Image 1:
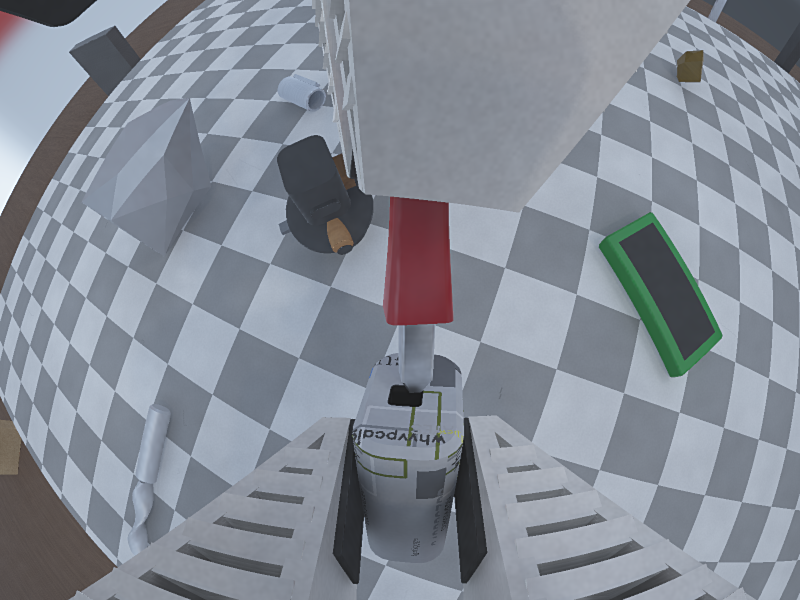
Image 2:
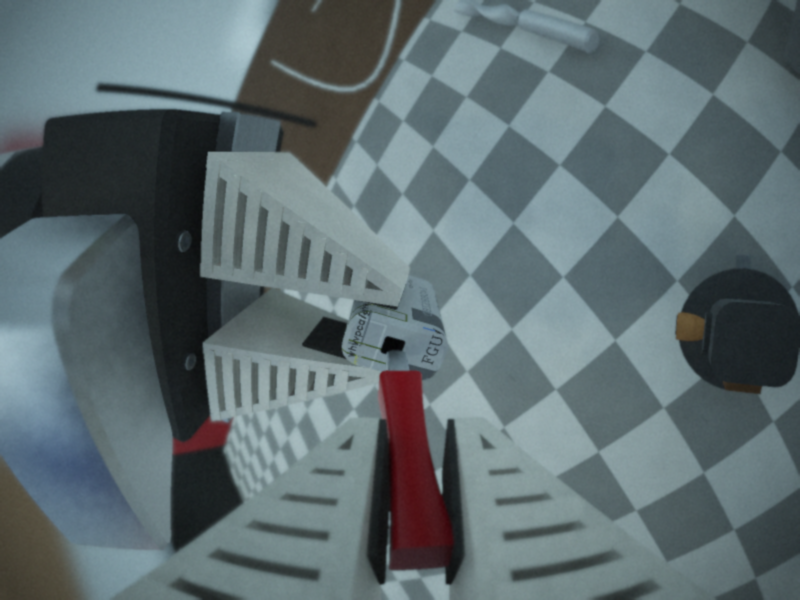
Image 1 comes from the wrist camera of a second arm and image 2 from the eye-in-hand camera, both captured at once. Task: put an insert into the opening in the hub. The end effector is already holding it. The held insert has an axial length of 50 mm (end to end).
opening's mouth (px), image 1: [405, 395]
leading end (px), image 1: [414, 389]
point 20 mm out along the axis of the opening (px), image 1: [406, 268]
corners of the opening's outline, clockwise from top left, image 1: [392, 384], [423, 386], [421, 406], [387, 404]
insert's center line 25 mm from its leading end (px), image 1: [417, 220]
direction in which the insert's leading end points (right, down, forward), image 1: [0.00, 0.95, 0.32]
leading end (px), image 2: [395, 353]
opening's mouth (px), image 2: [392, 346]
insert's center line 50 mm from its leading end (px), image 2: [422, 557]
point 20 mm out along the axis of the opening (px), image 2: [391, 402]
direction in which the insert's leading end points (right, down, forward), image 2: [-0.08, -0.43, 0.90]
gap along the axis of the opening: 0.5 mm
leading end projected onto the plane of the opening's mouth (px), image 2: [395, 352]
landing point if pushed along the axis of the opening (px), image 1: [414, 391]

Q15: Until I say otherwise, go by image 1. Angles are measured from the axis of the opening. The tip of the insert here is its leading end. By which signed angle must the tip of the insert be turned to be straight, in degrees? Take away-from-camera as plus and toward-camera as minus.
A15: +4°

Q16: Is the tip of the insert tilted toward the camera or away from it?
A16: toward

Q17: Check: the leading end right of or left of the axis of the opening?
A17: right

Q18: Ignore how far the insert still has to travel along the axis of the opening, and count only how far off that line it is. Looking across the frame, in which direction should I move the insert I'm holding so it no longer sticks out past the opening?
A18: To the left.

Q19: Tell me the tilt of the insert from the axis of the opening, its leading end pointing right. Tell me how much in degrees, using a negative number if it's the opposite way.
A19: 0

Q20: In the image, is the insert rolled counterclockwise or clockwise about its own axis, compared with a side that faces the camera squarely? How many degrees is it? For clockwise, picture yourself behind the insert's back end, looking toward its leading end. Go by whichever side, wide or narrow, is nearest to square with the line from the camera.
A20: counterclockwise, 10°

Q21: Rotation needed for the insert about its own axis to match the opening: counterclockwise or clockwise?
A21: clockwise

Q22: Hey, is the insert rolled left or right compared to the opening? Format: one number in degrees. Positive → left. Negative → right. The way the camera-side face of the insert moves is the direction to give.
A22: -14

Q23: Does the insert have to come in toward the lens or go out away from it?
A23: in

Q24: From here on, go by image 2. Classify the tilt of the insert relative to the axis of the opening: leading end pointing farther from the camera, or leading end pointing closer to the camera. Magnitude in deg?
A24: closer, 1°
